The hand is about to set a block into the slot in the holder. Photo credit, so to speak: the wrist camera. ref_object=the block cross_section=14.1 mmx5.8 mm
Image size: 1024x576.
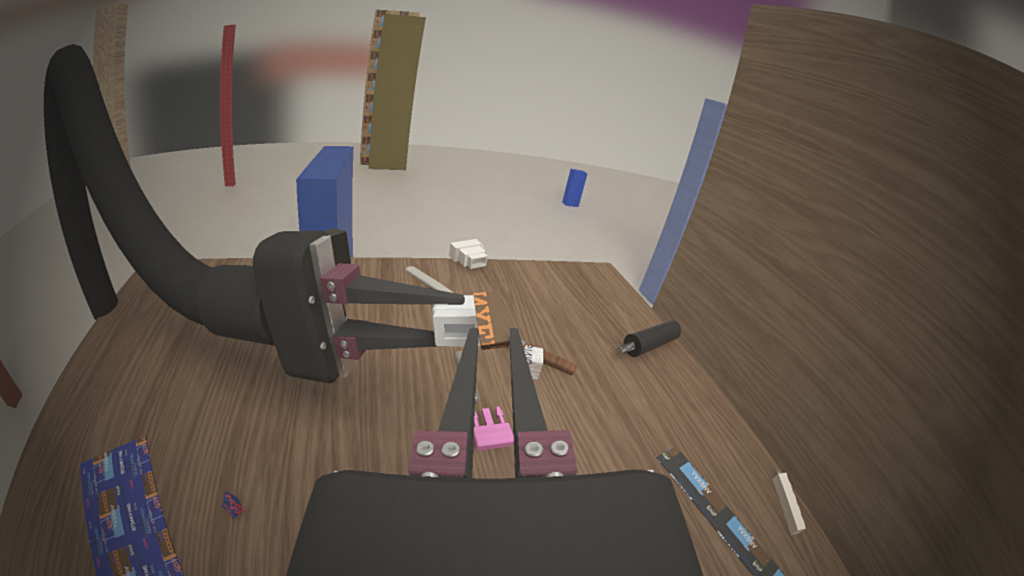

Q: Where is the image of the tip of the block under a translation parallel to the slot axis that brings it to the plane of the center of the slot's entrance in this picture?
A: (486, 291)
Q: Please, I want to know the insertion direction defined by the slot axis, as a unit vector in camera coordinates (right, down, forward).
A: [-0.05, -0.42, 0.91]
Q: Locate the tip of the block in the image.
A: (486, 294)
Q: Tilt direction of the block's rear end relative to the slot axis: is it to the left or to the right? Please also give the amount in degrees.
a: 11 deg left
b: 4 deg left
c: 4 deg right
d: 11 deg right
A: d
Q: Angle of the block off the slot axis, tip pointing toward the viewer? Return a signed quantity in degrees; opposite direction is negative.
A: +25
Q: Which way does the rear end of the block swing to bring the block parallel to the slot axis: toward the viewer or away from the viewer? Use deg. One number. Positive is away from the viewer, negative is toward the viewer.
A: -25
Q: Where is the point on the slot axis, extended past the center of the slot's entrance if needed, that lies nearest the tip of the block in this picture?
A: (458, 335)
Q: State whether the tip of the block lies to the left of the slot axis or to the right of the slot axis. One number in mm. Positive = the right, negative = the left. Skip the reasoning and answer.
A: +13
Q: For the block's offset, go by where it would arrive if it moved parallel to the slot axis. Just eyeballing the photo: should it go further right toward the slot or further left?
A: It should go further left.
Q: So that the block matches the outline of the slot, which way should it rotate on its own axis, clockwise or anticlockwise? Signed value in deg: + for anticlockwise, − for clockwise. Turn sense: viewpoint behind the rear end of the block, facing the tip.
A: 0
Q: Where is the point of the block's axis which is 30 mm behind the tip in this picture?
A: (494, 343)
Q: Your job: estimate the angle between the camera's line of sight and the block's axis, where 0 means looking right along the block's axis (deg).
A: 52 deg
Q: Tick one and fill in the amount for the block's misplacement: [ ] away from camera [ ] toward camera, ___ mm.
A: Toward camera, 28 mm
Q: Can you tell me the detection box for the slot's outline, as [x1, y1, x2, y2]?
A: [443, 324, 474, 338]
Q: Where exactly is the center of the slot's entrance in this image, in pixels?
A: (459, 331)
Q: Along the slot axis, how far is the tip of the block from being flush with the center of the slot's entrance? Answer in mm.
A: 5 mm
